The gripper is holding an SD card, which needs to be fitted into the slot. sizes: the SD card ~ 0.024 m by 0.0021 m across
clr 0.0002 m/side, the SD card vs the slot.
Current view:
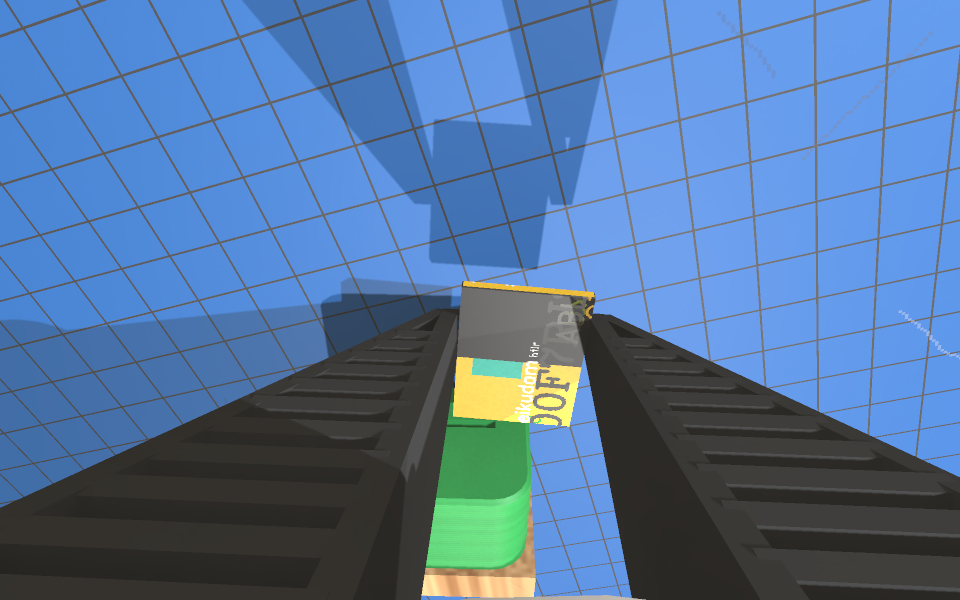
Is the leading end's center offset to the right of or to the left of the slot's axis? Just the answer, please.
Right

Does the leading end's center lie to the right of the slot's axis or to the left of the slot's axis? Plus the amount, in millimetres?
Right, 14.7 mm

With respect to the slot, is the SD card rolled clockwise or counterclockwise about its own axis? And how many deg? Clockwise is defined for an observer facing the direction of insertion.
Clockwise, 1°

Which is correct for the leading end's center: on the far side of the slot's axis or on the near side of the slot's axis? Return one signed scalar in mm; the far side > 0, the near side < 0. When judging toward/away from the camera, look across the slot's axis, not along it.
-12.5

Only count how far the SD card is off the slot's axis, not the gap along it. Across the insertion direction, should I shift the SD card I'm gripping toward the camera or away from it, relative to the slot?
I should shift it away from the camera.

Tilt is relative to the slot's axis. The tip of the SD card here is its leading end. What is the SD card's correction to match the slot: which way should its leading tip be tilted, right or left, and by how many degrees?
Right, 3 degrees

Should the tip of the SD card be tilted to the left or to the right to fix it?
The tip should be tilted to the right.
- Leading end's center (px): (510, 418)
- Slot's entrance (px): (443, 422)
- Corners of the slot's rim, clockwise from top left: (392, 417), (495, 420), (495, 427), (391, 425)
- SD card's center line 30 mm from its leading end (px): (527, 298)
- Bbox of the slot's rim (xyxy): [391, 417, 495, 427]
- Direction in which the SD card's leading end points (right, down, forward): [-0.07, 0.83, 0.56]

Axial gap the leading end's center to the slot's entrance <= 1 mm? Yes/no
No
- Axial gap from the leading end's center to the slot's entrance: 14.0 mm
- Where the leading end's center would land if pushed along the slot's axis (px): (508, 464)
